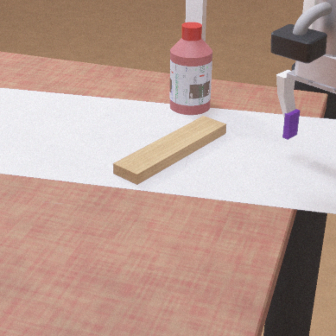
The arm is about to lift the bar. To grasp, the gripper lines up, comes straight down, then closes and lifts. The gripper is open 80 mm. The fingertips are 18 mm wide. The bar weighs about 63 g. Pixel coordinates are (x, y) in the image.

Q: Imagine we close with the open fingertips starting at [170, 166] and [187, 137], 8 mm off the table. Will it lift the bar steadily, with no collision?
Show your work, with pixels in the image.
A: Way in: a finger hits the bar at [194, 133].
Answer: No
